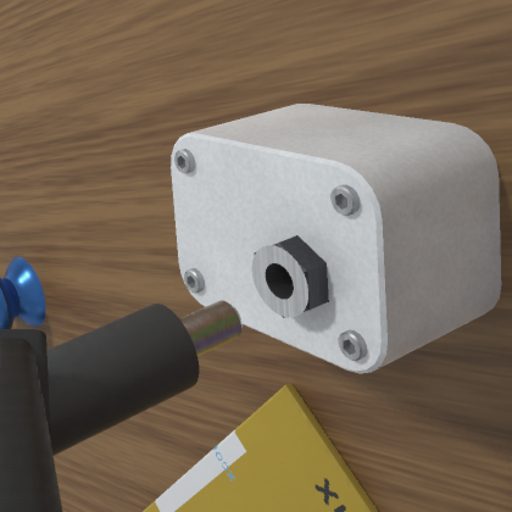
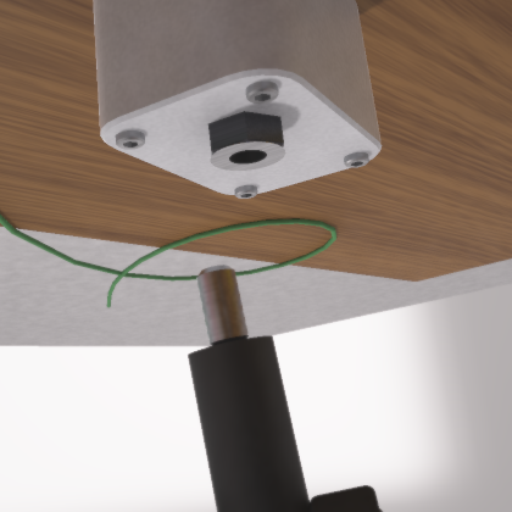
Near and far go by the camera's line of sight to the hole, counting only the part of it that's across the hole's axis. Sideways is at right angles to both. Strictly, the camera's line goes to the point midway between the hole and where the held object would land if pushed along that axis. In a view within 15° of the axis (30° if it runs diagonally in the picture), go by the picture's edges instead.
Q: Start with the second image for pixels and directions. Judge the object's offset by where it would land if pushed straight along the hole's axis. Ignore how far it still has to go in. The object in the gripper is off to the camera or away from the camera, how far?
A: To the camera, 6.1 mm.
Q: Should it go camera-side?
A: No.
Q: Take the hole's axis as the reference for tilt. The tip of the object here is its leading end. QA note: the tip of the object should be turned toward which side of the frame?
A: Right
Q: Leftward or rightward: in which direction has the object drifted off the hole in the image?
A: Leftward
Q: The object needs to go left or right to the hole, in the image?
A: Right
